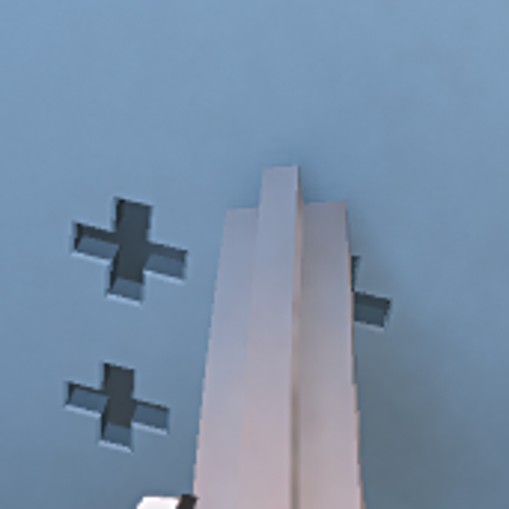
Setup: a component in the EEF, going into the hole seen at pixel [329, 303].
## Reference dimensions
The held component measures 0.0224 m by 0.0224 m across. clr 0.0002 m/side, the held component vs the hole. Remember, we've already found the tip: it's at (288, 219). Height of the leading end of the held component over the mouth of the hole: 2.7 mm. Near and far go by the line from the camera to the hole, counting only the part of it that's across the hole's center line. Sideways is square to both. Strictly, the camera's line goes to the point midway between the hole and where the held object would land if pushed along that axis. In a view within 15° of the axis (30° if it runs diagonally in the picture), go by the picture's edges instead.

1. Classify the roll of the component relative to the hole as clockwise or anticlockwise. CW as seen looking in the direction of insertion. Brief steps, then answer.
Across its tip, its midline runs from (228, 224) to (348, 214)
Matched to the hole, that would run from (228, 209) to (347, 229)
So it's rolled about 16° anticlockwise
Answer: Anticlockwise
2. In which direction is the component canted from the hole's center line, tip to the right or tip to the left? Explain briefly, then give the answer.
Tip at (288, 219)
50 mm back along its center line: (280, 397)
If it were straight, that would be at (234, 392)
The difference has a component of 46.6 px to the right
At about 6.72 px/mm, that's 46.6 / 6.72 = 6.9 mm
Its tail end leans asin(6.9 / 50) = 8° that way, so its tip points to the left
Answer: Left
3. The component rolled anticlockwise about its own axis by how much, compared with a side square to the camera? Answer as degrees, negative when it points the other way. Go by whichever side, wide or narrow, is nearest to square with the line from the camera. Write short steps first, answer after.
Across its tip, its midline runs from (228, 224) to (348, 214)
Square to the camera, that would run from (228, 215) to (348, 223)
So it's rolled about 10° anticlockwise
Answer: 10
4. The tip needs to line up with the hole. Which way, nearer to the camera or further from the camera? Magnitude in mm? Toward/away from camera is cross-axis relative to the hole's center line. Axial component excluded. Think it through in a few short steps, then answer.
Tip at (288, 219), hole at (329, 303)
Gap along the axis ≈ 2.7 mm
Pushed straight in, it lands at (290, 212)
Its miss has a component of 76.3 px nearer to the camera
Scale that way ≈ 4.34 px/mm
Offset = 76.3 / 4.34 = 17.6 mm
Answer: 17.6 mm further
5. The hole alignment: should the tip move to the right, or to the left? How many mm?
11.7 mm right
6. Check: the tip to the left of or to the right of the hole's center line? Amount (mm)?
11.7 mm left
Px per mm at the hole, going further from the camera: 4.1
